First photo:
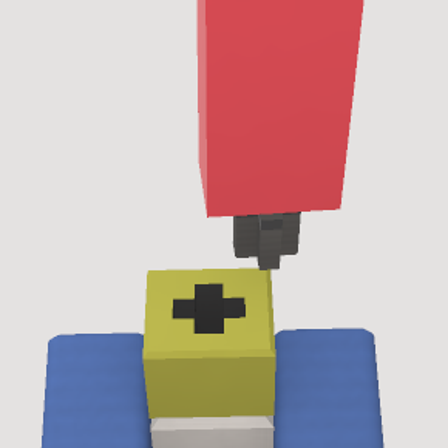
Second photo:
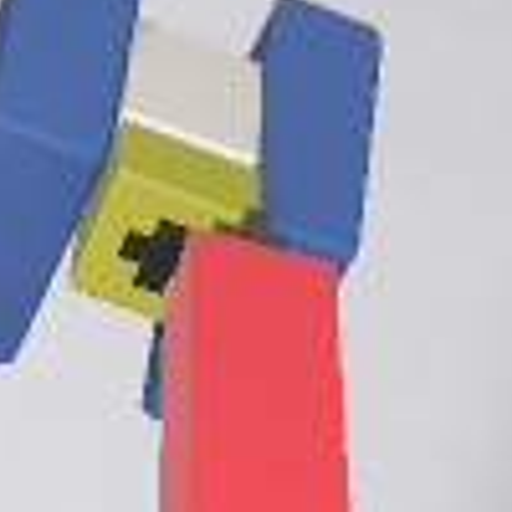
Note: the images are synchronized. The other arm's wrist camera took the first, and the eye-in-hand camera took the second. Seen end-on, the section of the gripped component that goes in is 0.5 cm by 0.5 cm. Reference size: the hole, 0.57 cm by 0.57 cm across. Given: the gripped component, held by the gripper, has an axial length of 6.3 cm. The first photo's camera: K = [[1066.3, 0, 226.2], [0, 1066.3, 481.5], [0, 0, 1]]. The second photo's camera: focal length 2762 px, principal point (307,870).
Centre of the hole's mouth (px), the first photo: (208,308)
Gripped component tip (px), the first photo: (265,250)
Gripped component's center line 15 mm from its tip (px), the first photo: (273,76)
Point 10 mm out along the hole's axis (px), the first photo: (204,202)
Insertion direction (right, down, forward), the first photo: [0.02, 0.62, 0.79]
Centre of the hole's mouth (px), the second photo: (161,256)
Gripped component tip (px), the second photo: (247,238)
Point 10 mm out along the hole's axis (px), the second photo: (155,336)
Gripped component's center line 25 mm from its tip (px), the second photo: (251,456)
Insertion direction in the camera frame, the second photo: [0.00, -0.69, 0.73]
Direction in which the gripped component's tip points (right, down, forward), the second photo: [-0.02, -0.69, 0.72]
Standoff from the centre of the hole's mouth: 2 mm
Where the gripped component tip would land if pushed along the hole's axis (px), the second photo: (248,224)
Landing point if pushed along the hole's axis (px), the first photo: (264,267)
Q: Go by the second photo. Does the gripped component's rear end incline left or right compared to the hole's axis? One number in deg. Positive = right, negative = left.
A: 1.5
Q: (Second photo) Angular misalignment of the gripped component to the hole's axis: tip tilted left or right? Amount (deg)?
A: Left, 1.5°
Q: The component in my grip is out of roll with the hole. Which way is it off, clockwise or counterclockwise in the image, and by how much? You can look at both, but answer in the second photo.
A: Counterclockwise, by 5.5°.
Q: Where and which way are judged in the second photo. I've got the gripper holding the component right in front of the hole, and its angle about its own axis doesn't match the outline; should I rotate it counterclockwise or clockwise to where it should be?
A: Rotate it 5.5° clockwise.
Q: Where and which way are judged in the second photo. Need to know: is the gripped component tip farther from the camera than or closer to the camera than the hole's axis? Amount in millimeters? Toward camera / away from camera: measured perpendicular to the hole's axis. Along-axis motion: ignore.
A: Closer, 3 mm
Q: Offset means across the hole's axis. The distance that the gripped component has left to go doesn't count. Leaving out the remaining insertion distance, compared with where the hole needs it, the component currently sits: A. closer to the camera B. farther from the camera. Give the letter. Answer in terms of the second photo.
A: A
